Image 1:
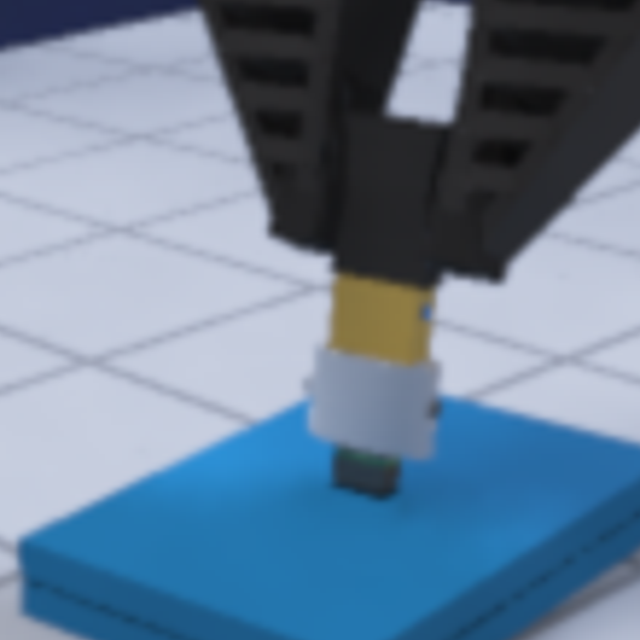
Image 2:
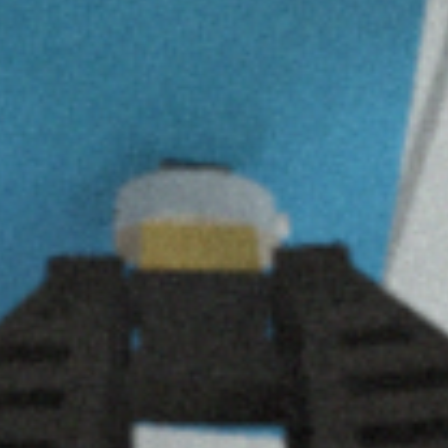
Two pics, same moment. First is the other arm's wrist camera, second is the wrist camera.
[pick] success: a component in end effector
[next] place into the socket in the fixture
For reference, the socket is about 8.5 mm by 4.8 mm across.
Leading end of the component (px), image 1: [364, 483]
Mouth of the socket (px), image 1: [365, 487]
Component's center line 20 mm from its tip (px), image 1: [379, 335]
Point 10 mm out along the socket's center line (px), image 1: [367, 415]
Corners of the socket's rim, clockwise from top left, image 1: [328, 484], [349, 473], [403, 489], [382, 501]
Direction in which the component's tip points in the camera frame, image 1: [-0.04, 0.95, 0.30]
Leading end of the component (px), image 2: [194, 180]
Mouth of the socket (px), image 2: [193, 179]
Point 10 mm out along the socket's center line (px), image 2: [196, 204]
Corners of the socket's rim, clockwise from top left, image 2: [160, 156], [230, 164], [225, 201], [155, 194]
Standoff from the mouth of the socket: 0.4 mm
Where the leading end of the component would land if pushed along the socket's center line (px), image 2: [194, 180]
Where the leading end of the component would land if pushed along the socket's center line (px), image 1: [364, 486]

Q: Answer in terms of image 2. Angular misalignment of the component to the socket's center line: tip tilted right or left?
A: Right

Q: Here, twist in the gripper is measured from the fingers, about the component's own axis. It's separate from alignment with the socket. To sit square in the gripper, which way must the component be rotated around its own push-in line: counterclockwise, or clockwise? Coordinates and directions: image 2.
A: It must be rotated counterclockwise, by 6 degrees.

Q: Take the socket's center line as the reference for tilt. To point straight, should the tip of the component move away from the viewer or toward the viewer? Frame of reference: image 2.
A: away

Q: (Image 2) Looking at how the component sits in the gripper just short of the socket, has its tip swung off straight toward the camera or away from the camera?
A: Its tip has swung 7° toward the camera.

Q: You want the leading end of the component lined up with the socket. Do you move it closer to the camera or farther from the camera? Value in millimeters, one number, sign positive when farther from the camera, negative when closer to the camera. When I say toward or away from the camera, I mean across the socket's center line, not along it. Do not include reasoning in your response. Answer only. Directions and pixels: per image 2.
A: -0.1

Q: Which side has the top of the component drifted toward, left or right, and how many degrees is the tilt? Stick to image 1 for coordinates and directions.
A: Right, 4°

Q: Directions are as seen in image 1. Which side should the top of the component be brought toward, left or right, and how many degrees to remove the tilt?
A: Left, 4°
